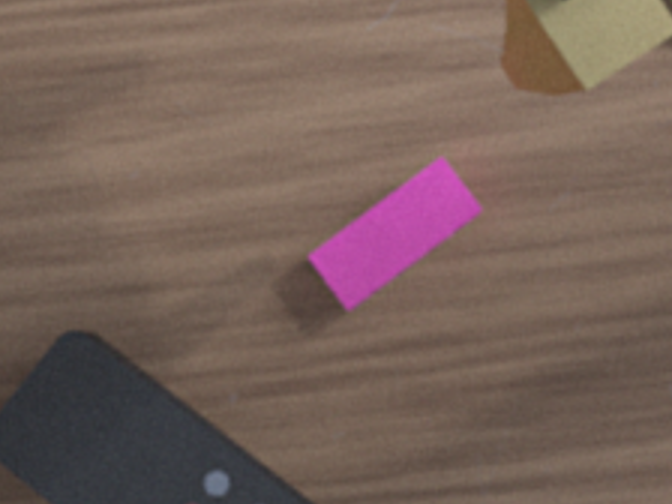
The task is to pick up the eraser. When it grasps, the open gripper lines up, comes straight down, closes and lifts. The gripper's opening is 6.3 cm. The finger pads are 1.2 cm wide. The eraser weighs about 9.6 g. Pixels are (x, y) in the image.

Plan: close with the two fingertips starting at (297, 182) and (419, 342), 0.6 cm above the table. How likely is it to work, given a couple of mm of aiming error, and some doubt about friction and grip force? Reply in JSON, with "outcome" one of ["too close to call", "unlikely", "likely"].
{"outcome": "likely"}
